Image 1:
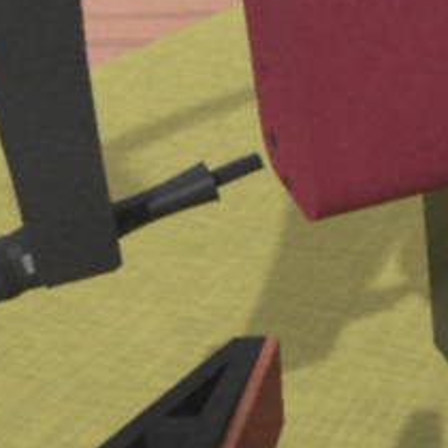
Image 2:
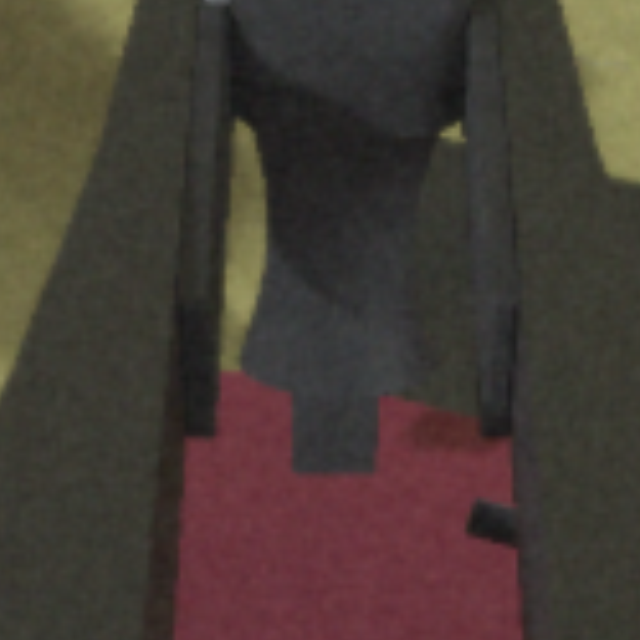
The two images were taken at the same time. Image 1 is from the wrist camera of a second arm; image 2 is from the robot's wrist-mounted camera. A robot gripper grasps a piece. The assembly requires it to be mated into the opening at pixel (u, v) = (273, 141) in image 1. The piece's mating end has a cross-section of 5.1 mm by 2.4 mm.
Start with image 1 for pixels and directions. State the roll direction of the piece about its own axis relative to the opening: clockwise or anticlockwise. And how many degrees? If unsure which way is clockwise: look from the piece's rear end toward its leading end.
Anticlockwise, 18 degrees
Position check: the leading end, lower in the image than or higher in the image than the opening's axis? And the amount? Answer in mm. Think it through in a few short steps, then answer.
Leading end at (259,159), opening at (273,141)
Gap along the axis ≈ 4.7 mm
Pushed straight in, it lands at (289,153)
Its miss has a component of 14.8 px toward the bottom of the picture
Scale that way ≈ 6.14 px/mm
Offset = 14.8 / 6.14 = 2.4 mm
So: Lower, 2.4 mm
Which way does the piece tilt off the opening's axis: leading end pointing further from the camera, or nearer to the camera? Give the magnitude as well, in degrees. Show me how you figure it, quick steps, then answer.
If it were straight, the piece would be seen about 80° from end-on
It's seen about 83° from end-on
Its rear end leans 83 - 80 = 3° further from the camera, so its leading end points nearer to the camera
So: Nearer, 3 degrees
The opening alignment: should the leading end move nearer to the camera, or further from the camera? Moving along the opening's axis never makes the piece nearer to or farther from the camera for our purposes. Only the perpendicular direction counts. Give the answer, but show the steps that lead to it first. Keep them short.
Image 1: leading end at (259,159), opening at (273,141)
Image 2: leading end at (333,461), opening at (512,527)
Let g be the gap along the axis, d the offset away from image 1's camera, and s the offset downward in image 1
s ≈ 2.4 mm
In image 1 it looks 2.6 mm out along the axis: 0.98 g + 0.19 d = 2.6
In image 2 it looks -11.0 mm across the axis (right is positive): 0.98 d - 0.22 s = -11.0
Solving: g = 4.7 mm, d = -10.7 mm
So: Further
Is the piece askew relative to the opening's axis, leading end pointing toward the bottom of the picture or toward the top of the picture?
Up
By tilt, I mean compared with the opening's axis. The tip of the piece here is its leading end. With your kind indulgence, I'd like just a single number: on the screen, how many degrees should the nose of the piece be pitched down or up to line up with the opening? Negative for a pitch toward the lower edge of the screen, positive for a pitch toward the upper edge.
-11°
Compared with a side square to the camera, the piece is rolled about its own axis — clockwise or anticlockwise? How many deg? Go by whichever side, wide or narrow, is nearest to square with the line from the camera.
Unclear from this view: probably between 21 degrees clockwise and 10 degrees anticlockwise. I'd look again from closer, or from another side.
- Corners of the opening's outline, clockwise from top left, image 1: (268,129), (276,139), (278,153), (270,143)
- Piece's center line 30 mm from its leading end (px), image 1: (63,242)
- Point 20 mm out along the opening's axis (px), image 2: (529,317)
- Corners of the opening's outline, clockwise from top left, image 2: (476,498), (560,521), (550,556), (465,533)
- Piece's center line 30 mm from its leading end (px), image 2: (348,47)
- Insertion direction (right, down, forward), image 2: [0.00, 0.79, 0.61]
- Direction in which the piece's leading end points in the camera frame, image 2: [-0.03, 0.89, 0.45]
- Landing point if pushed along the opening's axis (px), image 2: (334,507)
